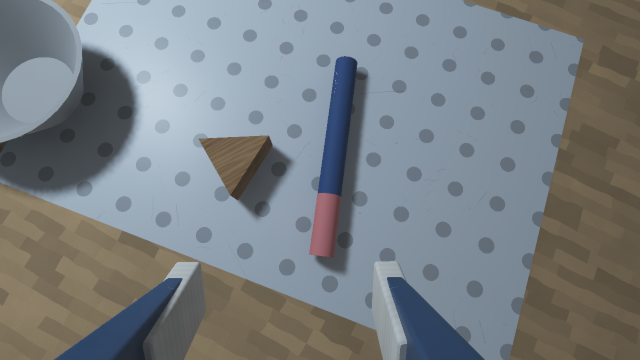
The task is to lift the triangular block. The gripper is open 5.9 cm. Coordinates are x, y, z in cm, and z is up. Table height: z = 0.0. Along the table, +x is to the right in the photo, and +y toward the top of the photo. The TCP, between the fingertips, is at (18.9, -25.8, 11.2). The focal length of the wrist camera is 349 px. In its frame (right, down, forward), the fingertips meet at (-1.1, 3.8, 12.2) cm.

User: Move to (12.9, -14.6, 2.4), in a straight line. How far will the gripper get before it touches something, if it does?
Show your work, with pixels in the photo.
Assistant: Path of the gripper's tip: (288, 287) to (212, 98)
Height above the table: 11.2 cm to 2.4 cm
Nothing is in the way.
Answer: All the way
